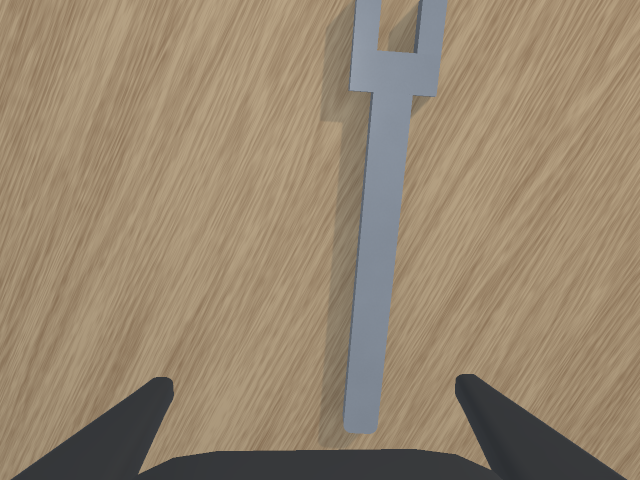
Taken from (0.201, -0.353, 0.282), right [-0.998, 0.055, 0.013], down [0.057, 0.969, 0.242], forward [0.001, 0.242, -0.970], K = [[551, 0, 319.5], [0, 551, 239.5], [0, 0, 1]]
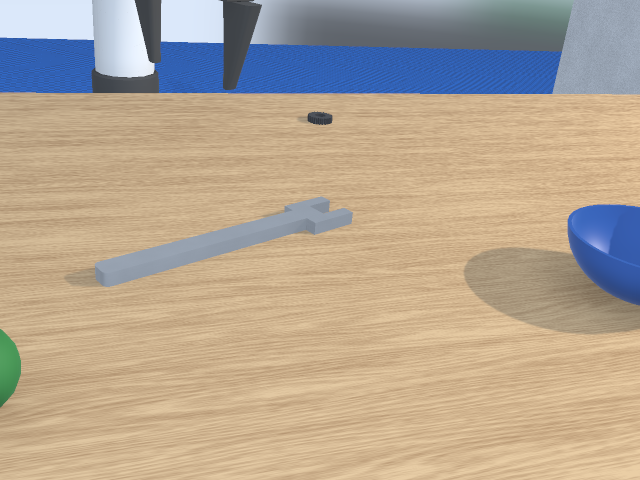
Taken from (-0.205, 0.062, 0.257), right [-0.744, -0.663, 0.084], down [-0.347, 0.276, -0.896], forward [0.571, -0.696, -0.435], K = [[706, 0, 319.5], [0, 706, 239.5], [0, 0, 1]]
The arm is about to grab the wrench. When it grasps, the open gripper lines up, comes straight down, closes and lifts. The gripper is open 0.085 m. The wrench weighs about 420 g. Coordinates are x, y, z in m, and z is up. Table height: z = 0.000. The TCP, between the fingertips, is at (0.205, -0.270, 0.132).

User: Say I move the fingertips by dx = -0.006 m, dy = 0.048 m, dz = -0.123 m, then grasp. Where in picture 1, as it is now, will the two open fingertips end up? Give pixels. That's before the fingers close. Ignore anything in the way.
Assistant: (252, 353) and (409, 351)

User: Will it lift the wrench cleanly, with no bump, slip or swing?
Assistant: No

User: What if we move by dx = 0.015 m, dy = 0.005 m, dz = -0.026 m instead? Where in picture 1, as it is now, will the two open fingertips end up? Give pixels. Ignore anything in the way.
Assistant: (151, 365) and (394, 362)

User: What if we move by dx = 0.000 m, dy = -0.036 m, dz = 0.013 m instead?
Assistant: (144, 290) and (468, 288)

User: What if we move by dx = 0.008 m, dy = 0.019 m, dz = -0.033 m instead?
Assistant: (178, 392) and (410, 389)

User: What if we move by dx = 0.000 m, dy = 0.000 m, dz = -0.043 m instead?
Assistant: (201, 331) and (426, 329)
